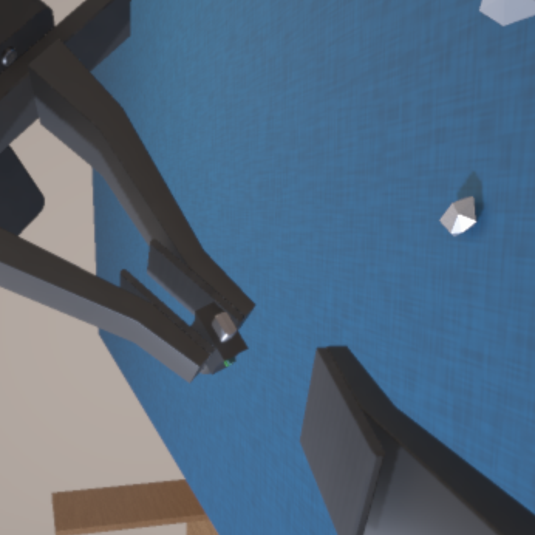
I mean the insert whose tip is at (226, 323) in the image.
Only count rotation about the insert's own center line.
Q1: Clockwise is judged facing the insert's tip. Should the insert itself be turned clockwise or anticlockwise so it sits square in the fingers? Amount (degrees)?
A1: Anticlockwise, 18.7 degrees
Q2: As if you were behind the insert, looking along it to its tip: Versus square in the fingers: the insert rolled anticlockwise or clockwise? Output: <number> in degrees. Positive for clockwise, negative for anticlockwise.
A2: -18.7
